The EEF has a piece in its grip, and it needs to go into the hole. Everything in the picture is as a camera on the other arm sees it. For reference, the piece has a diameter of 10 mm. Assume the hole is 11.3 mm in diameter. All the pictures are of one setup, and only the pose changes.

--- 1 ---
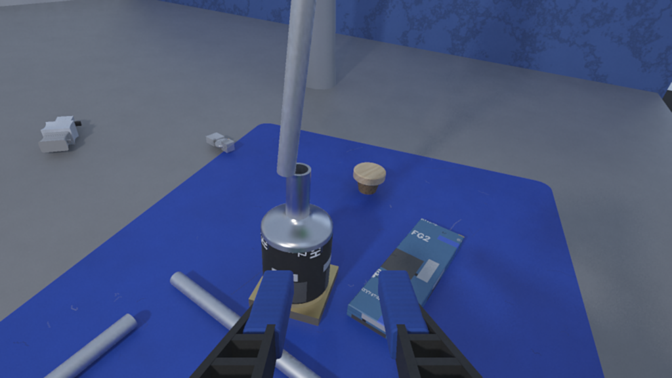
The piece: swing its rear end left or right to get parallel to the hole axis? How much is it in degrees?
5° left
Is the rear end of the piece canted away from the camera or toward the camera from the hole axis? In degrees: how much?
4° toward
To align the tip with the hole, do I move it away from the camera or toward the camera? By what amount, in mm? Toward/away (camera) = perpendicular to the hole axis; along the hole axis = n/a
8 mm away

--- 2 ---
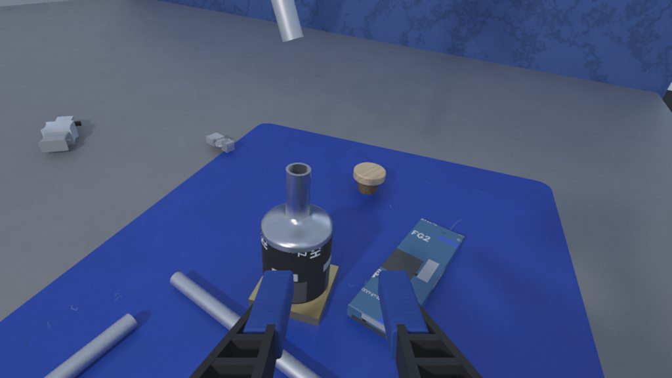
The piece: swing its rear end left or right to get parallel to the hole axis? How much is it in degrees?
17° right
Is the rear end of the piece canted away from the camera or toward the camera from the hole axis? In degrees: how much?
14° away
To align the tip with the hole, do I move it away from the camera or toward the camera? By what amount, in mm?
3 mm toward

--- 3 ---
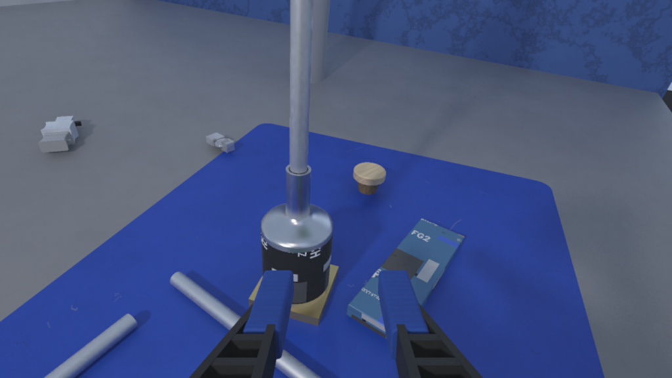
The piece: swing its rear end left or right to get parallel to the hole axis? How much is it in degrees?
0°
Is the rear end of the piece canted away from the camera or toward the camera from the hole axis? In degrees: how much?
0°
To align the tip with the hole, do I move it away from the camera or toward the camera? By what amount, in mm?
0 mm

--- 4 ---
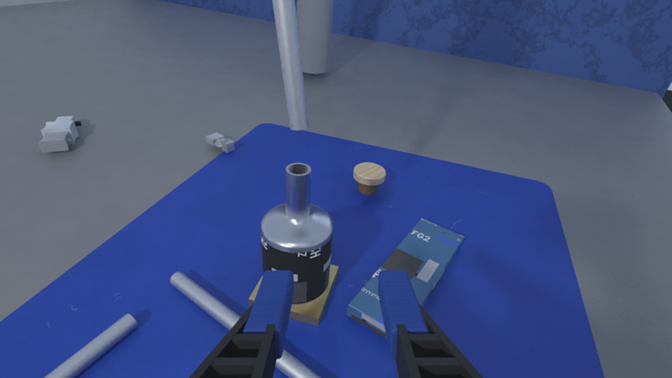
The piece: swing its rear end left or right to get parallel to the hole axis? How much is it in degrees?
8° right
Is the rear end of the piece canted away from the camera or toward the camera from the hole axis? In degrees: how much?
6° away
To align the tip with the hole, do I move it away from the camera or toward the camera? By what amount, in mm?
0 mm

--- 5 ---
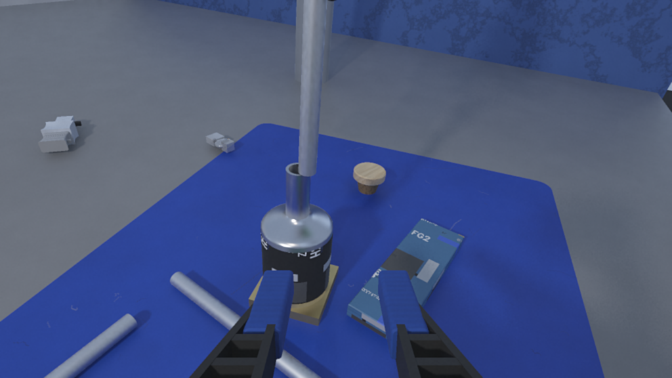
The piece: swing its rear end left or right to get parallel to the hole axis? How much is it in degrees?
1° left
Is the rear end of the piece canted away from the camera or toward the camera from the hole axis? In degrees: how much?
1° toward
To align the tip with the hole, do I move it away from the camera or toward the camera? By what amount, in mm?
3 mm away

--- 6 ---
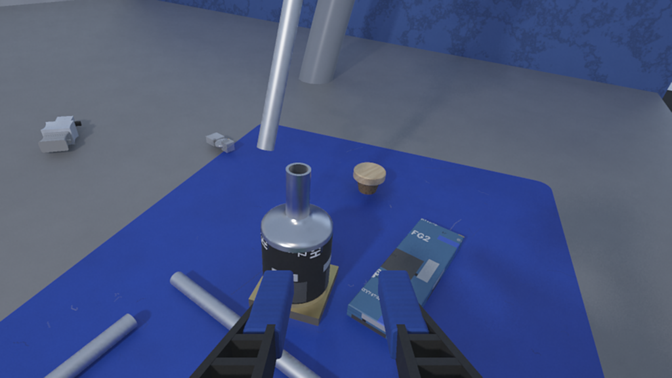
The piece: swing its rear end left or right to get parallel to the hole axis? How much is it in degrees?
11° left
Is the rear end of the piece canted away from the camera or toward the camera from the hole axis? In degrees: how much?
17° away
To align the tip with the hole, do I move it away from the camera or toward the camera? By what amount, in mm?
16 mm toward

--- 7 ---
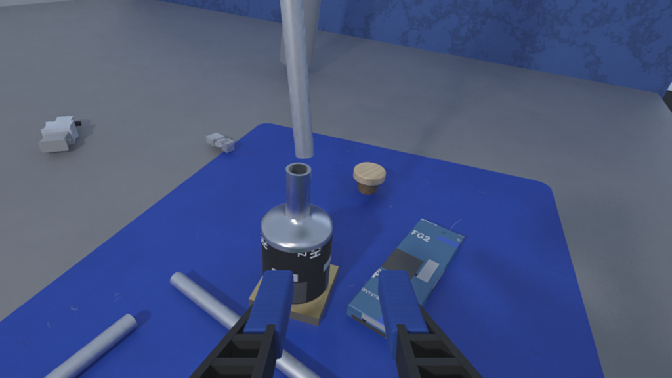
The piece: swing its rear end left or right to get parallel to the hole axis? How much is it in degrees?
6° right
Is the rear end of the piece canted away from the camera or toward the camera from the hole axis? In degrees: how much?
4° away
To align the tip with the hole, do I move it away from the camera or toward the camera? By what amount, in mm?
3 mm away

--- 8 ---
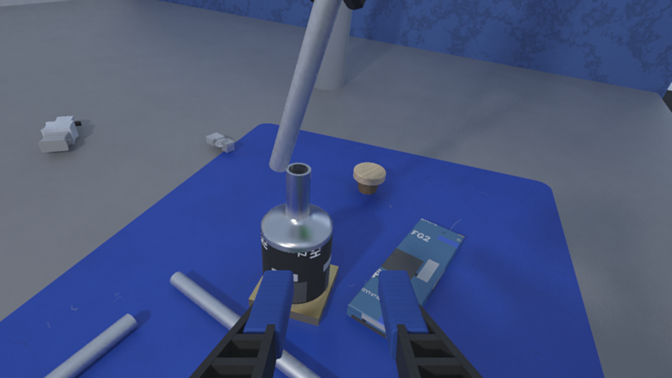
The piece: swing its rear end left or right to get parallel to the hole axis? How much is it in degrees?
13° left
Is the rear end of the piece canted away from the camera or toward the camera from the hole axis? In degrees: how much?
13° toward
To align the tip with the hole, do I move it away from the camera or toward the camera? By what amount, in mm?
6 mm away
